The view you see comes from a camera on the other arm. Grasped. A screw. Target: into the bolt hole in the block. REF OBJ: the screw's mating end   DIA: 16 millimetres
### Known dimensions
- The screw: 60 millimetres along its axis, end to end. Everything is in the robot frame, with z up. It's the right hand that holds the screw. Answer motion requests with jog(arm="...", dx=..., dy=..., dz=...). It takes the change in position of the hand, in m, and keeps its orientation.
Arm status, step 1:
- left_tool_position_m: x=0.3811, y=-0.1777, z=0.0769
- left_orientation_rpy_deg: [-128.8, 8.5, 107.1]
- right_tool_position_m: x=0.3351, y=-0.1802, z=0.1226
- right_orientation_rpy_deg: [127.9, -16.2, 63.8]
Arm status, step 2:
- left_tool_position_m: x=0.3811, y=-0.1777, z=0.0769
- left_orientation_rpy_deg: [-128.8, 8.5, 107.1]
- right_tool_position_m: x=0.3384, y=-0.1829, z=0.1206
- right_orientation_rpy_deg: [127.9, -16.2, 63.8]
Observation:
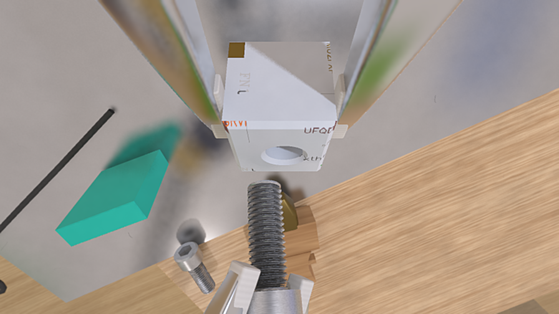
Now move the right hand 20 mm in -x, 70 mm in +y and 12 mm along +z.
jog(arm="right", dx=-0.0200, dy=0.0700, dz=0.0120)
